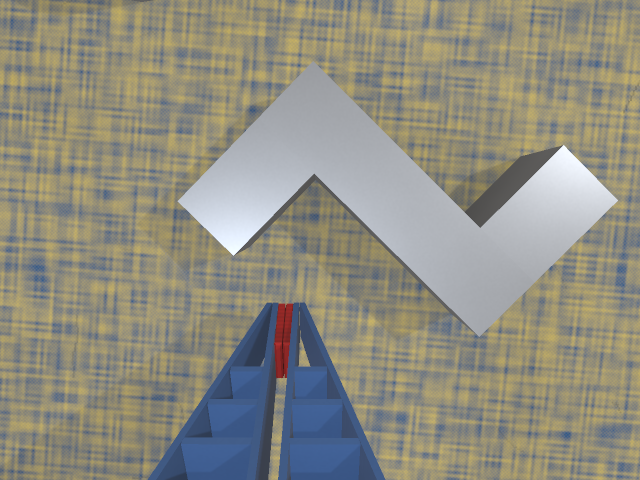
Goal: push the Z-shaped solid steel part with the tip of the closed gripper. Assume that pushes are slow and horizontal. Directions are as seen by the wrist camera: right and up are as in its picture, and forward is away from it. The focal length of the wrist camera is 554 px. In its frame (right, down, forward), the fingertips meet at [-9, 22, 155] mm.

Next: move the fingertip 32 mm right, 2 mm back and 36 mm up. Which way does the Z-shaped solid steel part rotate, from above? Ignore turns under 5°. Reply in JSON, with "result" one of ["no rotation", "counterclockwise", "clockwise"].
{"result": "no rotation"}

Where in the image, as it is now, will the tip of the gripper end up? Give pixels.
[400, 189]
